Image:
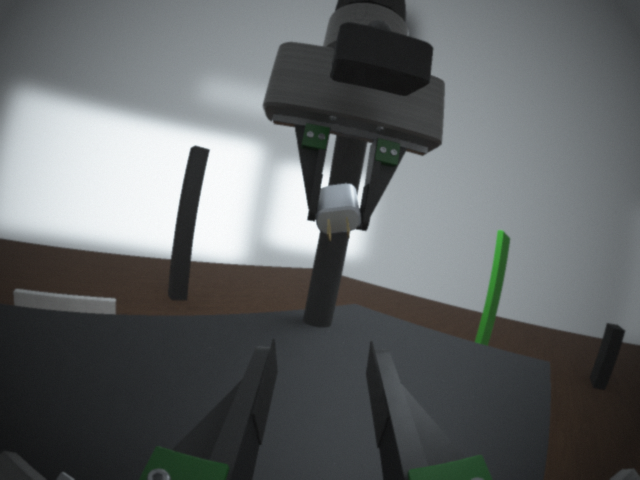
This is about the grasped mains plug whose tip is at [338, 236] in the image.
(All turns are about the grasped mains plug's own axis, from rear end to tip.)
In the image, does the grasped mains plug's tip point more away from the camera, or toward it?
Toward
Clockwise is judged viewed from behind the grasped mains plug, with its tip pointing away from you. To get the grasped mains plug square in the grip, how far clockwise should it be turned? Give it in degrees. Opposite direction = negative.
-20
